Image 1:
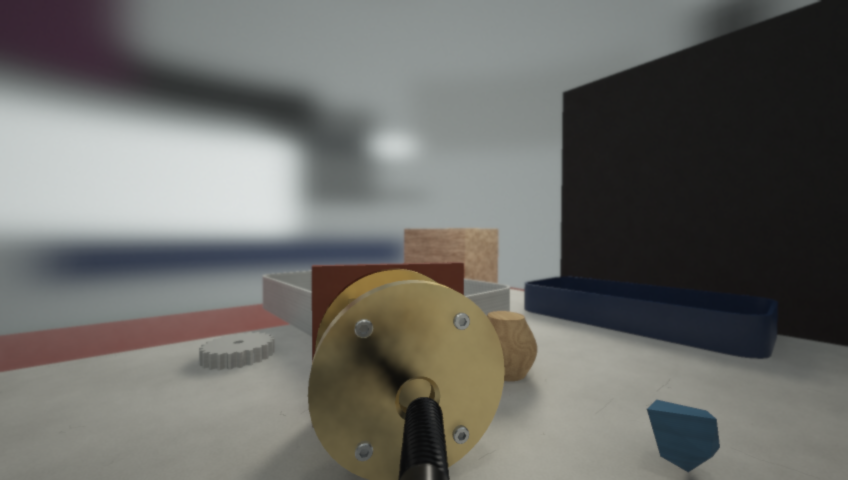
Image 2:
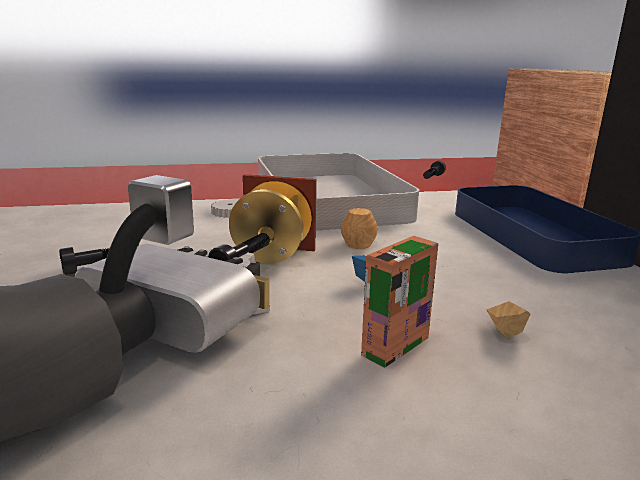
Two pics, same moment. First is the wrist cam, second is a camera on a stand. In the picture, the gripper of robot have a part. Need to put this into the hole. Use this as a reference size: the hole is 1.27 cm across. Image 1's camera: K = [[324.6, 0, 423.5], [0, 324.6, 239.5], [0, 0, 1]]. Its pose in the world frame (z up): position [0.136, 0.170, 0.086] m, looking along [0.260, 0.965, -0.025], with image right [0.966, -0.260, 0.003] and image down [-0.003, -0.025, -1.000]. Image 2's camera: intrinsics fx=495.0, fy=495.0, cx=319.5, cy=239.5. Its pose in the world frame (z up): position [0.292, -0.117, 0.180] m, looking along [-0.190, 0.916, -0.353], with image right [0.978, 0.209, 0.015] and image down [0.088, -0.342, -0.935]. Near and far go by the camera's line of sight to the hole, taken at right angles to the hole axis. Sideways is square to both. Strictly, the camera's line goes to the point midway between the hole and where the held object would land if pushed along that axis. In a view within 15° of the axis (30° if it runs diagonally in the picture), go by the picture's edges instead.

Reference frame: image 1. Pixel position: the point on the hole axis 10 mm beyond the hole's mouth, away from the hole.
(426, 415)
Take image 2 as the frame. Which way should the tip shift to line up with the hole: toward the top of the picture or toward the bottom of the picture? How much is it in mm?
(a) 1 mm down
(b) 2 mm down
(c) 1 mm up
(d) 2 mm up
d
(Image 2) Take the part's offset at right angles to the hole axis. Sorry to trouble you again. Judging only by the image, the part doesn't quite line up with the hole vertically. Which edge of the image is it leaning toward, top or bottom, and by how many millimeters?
Bottom, 2 mm
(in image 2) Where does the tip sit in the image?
(264, 239)
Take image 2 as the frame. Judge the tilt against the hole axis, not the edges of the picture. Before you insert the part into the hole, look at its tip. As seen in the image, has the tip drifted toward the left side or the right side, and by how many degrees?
The right side, 15.1 degrees
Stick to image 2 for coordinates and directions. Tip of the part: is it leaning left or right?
Right.
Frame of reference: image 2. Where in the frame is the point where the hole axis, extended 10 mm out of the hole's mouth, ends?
(262, 238)
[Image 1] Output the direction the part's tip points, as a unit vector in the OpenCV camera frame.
[0.00, 0.00, 1.00]
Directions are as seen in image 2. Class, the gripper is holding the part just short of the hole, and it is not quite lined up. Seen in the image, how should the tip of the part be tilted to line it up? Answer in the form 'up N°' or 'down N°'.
up 1.6°
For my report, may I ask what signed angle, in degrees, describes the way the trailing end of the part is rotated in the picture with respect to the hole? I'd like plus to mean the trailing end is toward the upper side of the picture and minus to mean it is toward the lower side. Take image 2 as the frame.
+1.6°
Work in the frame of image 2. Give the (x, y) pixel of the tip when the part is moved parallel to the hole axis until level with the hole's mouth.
(266, 236)
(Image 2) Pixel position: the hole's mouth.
(266, 234)
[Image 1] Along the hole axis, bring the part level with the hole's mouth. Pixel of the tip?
(419, 404)
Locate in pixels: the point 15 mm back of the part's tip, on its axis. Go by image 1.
(423, 444)
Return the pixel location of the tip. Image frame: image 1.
(423, 414)
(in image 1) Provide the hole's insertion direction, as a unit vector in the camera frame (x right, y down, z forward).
[-0.26, -0.02, 0.97]
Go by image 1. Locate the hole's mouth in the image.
(418, 399)
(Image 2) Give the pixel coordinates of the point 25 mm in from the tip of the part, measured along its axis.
(248, 247)
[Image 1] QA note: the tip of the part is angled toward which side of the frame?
Right
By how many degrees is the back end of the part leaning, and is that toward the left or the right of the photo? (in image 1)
13.0°, toward the left.
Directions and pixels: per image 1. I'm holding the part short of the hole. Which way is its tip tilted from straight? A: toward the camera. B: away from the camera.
B
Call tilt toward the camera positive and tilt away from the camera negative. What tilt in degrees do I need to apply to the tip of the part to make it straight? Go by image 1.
+7.8°
